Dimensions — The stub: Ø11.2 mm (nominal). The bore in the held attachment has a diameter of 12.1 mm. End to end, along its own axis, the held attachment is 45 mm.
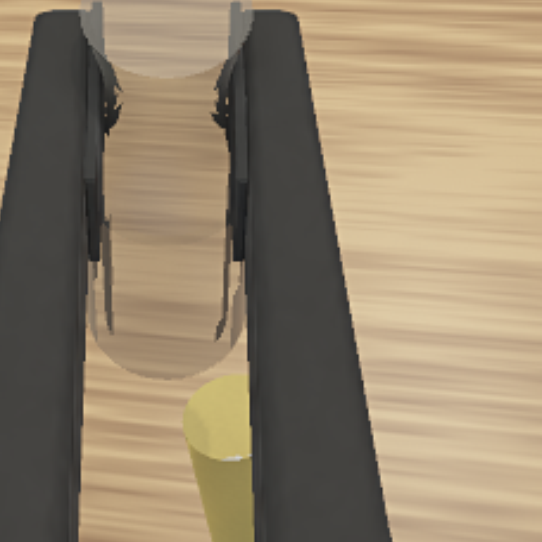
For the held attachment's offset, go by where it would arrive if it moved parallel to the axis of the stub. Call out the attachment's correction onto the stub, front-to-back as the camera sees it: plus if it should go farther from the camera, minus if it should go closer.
+1.3 mm
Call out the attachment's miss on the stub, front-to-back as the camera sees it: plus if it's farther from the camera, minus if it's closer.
-1.3 mm
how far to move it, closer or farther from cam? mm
farther, 1.3 mm
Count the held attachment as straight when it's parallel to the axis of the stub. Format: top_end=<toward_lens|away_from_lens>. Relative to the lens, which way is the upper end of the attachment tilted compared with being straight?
top_end=toward_lens
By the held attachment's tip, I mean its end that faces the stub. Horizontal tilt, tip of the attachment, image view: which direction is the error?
Left
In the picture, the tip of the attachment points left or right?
left
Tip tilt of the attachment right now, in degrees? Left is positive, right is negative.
+8°
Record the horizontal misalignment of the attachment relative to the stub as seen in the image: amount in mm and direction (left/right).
4.2 mm left
